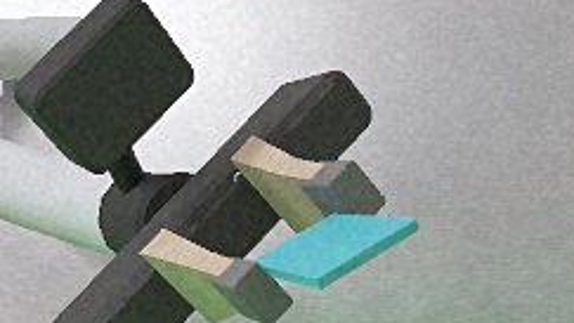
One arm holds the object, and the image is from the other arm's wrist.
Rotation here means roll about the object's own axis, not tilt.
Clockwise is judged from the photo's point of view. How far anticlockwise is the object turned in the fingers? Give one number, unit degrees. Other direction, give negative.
-16.5
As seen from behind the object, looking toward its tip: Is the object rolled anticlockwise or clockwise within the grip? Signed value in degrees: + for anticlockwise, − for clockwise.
16.5
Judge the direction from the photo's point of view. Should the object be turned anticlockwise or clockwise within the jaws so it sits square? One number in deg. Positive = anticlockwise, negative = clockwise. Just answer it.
16.5
